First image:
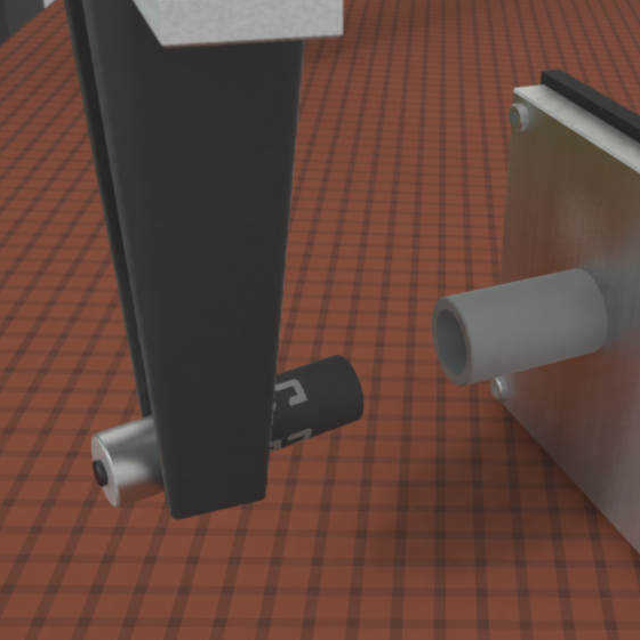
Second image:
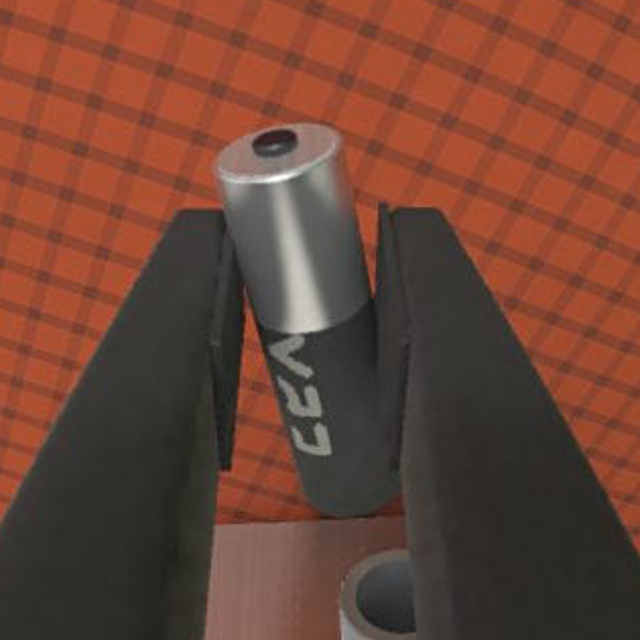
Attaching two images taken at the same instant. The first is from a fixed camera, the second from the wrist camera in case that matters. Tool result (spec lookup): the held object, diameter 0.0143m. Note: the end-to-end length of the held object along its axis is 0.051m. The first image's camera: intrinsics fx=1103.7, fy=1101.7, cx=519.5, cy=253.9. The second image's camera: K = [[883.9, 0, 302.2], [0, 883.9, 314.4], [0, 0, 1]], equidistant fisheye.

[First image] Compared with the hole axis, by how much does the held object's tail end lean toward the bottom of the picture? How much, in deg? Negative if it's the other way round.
+5

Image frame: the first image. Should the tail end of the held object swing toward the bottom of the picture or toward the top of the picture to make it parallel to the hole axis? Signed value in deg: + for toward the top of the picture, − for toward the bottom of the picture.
+5

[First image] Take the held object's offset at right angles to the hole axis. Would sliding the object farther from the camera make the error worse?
No

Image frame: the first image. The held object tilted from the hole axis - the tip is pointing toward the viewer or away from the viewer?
away

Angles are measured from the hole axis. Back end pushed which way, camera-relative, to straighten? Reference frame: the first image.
Away from the camera.

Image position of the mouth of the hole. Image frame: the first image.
(450, 342)

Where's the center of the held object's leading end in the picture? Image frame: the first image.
(348, 387)

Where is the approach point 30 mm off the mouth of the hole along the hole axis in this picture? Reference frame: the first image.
(322, 372)

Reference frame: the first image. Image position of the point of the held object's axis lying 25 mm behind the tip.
(233, 426)

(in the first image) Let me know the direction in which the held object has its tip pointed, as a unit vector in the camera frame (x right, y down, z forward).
[0.80, -0.24, 0.55]

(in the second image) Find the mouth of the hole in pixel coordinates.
(401, 595)

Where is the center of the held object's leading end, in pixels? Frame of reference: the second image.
(353, 480)

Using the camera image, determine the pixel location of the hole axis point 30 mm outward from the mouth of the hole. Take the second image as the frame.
(402, 463)

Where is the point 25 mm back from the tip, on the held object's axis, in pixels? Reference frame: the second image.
(319, 336)

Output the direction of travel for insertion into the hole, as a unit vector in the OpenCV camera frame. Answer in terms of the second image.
[0.07, 0.82, 0.57]

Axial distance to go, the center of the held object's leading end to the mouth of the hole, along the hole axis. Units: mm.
27.1 mm

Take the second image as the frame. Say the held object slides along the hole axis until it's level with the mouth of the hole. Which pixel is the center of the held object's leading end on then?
(359, 597)

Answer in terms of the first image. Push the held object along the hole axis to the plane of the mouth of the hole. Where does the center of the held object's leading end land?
(464, 358)
